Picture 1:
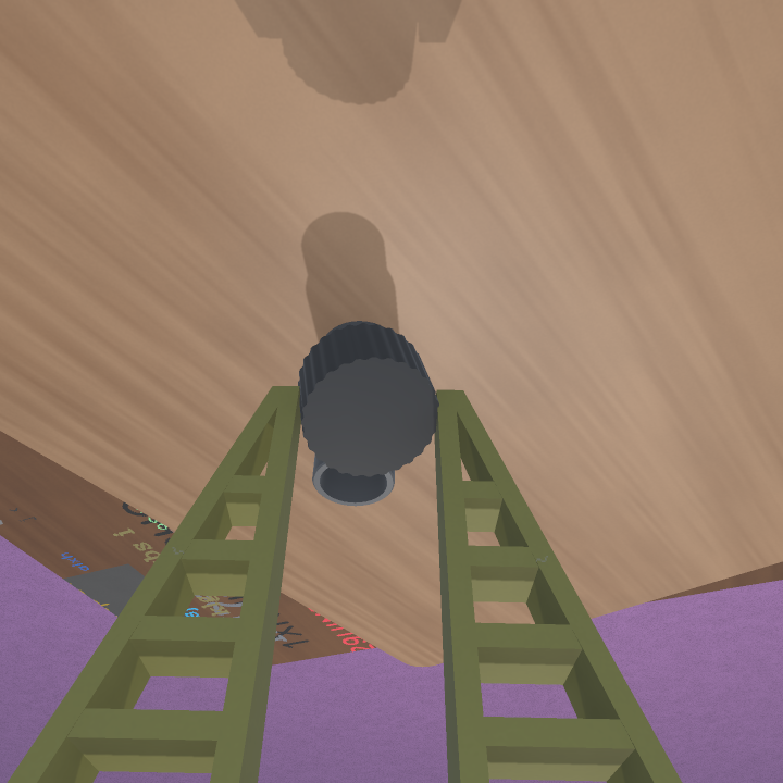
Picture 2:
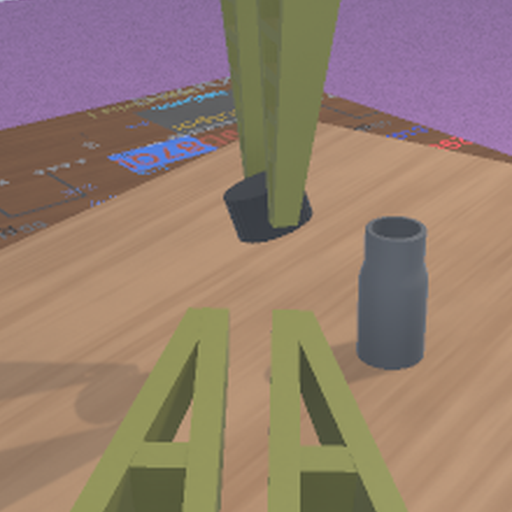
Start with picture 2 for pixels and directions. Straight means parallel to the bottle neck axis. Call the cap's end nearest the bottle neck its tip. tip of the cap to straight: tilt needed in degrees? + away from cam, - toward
+4°

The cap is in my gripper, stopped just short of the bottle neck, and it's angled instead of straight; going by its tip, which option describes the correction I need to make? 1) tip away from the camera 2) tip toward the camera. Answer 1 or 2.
1

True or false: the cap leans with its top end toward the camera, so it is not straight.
False

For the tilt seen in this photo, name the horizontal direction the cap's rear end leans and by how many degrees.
Left, 19°

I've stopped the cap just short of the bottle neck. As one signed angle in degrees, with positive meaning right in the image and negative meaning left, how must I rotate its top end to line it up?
19°

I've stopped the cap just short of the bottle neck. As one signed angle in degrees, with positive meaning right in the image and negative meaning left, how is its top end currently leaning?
-19°

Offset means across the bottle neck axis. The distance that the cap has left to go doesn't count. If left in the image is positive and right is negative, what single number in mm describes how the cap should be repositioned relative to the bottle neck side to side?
-39.5 mm

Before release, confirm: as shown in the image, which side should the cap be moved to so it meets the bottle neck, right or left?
Right

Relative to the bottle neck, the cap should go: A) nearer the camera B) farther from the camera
B
